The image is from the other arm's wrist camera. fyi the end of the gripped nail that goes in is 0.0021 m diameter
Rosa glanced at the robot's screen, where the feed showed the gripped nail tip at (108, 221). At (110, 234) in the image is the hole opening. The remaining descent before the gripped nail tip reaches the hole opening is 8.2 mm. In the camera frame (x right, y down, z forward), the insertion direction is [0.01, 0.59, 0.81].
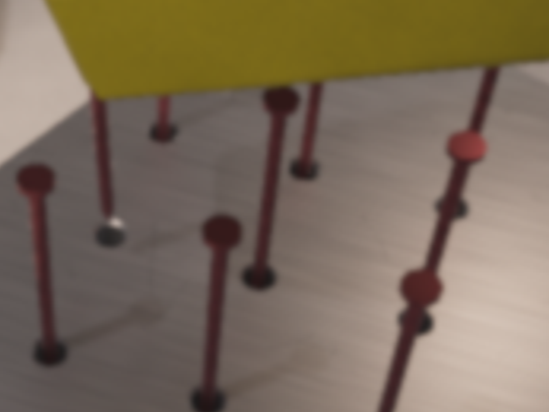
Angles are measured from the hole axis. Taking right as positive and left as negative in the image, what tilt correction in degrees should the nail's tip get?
-2°
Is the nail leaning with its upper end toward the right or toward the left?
Its upper end is leaning toward the left.
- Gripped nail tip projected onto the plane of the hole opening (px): (109, 259)
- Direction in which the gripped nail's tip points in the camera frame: [0.05, 0.54, 0.84]
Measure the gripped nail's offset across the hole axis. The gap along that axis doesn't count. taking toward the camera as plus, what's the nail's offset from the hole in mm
+5 mm
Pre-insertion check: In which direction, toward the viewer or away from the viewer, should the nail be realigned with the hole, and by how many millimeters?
Away from the viewer, 5 mm
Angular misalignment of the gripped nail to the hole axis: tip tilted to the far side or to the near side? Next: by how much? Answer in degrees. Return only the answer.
Far side, 3°
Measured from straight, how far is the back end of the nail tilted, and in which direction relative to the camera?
3°, toward the camera
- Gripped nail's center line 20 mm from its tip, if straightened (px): (106, 115)
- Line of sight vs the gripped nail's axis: 39°
